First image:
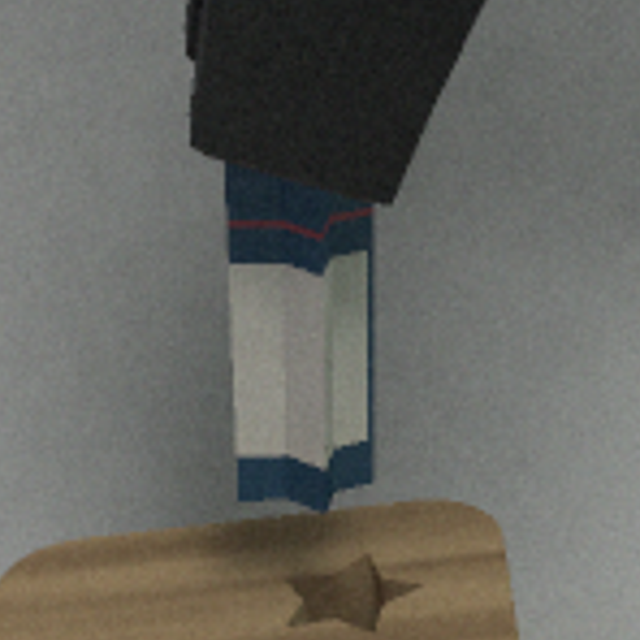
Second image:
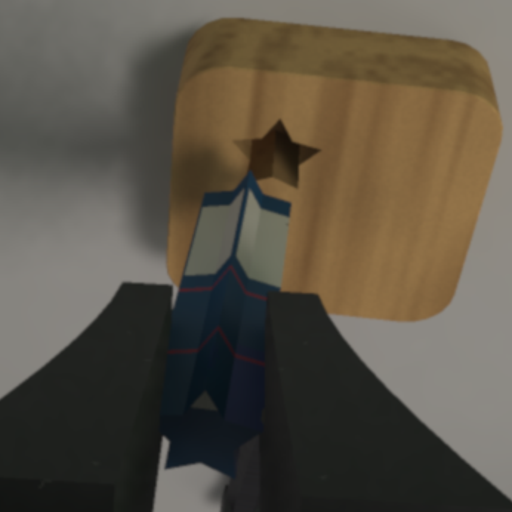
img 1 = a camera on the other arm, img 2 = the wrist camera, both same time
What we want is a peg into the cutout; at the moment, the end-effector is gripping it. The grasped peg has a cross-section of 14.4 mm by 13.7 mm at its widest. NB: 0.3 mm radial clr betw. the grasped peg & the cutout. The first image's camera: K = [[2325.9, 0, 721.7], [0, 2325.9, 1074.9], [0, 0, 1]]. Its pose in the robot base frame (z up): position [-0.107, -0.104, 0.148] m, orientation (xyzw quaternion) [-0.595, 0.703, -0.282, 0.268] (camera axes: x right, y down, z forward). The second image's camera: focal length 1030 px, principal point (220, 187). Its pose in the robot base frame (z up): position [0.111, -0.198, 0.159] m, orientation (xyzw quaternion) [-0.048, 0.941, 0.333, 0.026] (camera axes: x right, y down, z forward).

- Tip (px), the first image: (299, 481)
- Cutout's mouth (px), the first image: (346, 595)
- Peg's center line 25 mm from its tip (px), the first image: (293, 237)
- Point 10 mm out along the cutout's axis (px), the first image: (331, 509)
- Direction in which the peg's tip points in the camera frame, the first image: [-0.09, 0.76, 0.64]
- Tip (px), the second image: (246, 209)
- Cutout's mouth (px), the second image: (275, 156)
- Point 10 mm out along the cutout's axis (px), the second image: (272, 193)
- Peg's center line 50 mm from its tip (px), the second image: (206, 417)
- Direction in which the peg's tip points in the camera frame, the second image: [0.12, -0.50, 0.86]
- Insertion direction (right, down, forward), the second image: [0.08, -0.62, 0.78]
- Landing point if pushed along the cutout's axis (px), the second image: (250, 167)
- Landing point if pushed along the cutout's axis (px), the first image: (317, 578)
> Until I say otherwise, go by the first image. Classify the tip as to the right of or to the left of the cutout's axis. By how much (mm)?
Left, 3 mm
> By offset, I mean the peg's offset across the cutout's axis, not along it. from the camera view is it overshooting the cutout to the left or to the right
to the left
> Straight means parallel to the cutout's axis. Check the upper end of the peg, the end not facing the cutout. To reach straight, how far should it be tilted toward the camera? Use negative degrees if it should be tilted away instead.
3°
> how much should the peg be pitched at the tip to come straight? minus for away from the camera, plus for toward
-3°
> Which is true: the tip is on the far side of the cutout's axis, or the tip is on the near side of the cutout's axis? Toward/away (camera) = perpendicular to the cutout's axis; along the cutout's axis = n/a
Far side
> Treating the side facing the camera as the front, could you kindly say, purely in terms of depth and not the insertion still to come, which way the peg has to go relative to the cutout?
Toward the front
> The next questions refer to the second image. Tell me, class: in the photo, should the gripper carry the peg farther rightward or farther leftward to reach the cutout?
It should carry it farther rightward.
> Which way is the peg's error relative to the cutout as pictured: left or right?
Left
